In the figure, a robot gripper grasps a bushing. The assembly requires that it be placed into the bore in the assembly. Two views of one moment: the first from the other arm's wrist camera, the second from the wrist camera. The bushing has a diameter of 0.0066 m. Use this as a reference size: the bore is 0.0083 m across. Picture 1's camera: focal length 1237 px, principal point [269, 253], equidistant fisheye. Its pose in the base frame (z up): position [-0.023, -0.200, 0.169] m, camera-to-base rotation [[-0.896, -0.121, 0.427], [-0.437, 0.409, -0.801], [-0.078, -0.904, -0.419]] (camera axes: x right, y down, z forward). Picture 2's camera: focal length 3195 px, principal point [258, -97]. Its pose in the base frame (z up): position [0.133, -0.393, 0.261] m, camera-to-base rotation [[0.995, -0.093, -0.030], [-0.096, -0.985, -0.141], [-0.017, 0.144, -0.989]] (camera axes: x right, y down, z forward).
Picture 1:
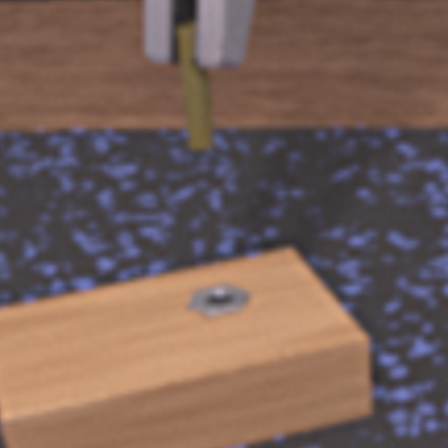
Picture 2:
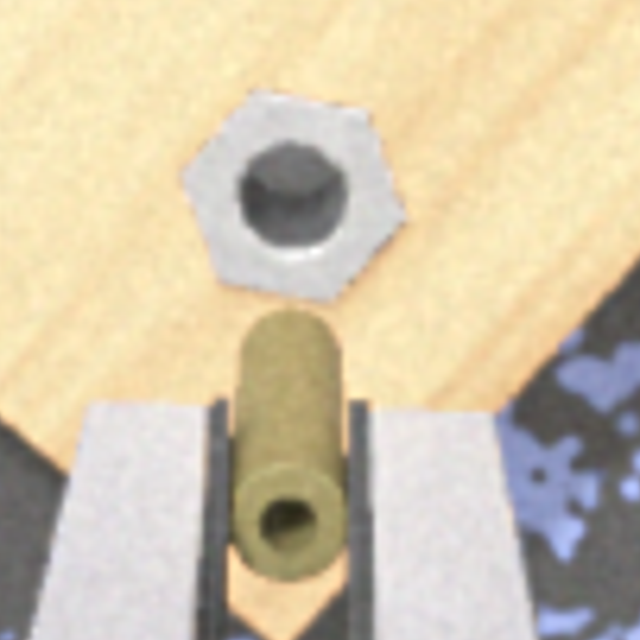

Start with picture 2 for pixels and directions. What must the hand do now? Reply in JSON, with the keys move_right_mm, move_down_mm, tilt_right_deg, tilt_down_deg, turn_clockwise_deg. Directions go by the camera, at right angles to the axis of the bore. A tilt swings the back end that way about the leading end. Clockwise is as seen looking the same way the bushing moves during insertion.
{"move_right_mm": -0.1, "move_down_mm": 0.0, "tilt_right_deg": 0, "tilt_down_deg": 0, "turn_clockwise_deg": 0}
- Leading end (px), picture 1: [202, 145]
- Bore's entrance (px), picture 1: [218, 297]
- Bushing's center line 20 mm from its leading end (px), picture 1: [194, 68]
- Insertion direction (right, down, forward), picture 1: [0.08, 0.90, 0.42]
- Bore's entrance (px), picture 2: [293, 200]
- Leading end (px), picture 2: [290, 358]
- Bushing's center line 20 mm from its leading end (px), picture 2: [289, 461]
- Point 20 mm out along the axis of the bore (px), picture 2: [291, 267]
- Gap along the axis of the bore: 42.5 mm
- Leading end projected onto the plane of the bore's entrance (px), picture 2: [294, 200]
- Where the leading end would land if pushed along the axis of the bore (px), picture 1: [218, 297]
